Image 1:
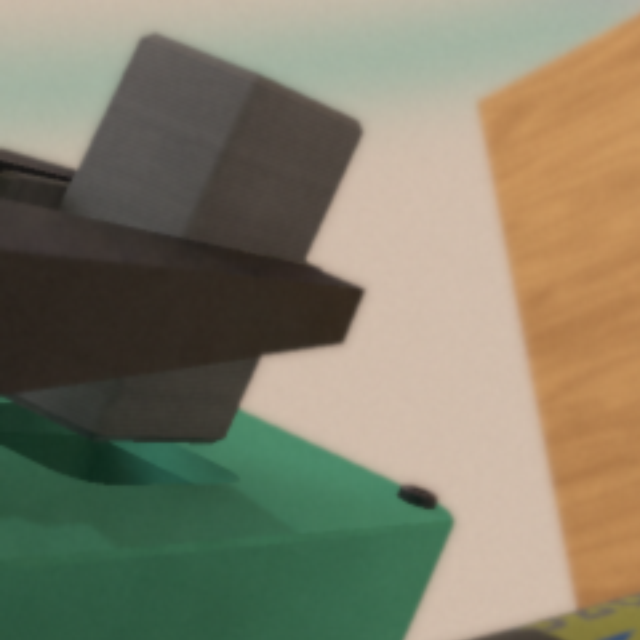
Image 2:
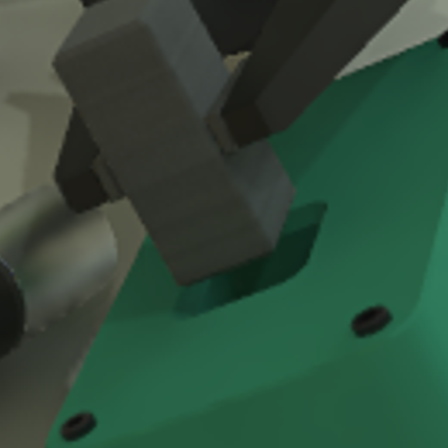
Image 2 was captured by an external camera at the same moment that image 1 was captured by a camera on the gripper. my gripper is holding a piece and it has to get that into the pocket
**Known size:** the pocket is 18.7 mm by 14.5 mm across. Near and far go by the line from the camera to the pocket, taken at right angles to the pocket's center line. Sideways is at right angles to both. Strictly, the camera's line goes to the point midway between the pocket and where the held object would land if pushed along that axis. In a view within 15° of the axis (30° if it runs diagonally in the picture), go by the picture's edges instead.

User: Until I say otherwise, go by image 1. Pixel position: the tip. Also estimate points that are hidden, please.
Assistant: (104, 417)
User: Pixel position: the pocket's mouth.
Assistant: (93, 442)
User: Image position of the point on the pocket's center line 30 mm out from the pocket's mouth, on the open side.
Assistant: (239, 130)
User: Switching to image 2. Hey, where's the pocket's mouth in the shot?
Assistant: (249, 259)
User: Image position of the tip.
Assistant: (240, 243)
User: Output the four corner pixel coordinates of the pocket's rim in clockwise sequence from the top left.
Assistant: (212, 246), (314, 206), (290, 274), (182, 314)
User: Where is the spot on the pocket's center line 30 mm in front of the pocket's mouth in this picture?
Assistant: (131, 50)
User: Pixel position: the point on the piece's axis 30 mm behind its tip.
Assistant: (122, 32)
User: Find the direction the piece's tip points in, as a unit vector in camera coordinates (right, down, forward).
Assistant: [0.50, 0.85, 0.14]
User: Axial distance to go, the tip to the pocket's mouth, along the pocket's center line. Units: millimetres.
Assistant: 2 mm
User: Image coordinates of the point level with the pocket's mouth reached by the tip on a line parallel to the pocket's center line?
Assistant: (249, 259)
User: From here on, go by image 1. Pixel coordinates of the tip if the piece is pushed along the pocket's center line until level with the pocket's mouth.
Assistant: (92, 442)
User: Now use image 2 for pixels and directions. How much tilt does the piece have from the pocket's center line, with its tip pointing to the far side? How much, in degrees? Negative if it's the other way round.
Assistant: 0
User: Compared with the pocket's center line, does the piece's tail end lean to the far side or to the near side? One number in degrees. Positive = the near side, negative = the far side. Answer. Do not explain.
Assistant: 0
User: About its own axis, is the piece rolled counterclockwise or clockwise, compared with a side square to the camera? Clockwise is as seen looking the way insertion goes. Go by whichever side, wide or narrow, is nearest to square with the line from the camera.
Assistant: Clockwise
